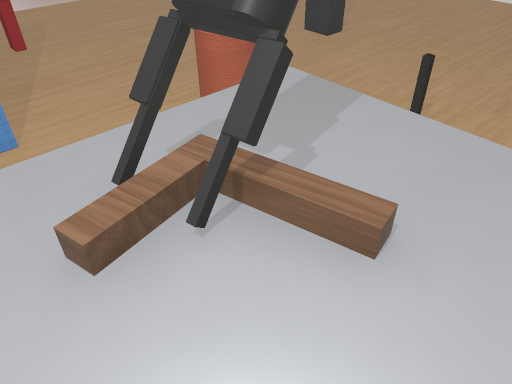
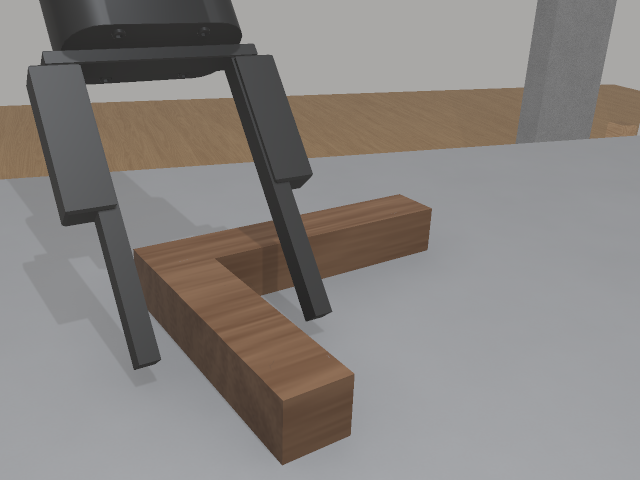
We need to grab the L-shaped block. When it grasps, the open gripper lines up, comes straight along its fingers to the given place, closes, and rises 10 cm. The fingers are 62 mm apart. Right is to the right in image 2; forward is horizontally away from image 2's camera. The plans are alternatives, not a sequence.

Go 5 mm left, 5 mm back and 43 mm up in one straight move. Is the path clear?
Yes

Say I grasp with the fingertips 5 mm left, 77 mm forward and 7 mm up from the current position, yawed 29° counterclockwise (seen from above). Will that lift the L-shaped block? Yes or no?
No

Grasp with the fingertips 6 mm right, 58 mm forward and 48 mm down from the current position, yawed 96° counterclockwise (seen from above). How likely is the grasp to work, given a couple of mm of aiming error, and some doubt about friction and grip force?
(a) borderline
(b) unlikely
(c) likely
b

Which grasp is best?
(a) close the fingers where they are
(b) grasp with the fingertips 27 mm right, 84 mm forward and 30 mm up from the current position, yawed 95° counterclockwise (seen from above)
(a)

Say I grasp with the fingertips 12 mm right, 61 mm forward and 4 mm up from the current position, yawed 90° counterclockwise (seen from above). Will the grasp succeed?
Yes

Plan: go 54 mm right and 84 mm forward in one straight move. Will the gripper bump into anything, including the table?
Yes.

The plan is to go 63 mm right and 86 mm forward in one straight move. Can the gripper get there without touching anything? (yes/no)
no

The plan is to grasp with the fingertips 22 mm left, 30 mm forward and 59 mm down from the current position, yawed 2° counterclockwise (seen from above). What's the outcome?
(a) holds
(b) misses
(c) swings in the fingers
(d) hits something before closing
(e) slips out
d

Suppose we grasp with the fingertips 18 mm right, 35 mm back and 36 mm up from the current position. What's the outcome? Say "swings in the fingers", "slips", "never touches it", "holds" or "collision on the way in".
never touches it

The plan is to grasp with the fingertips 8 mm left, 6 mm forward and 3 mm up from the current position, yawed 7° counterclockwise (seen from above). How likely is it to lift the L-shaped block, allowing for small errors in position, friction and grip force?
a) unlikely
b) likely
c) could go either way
b

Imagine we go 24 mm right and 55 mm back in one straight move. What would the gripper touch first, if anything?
Nothing
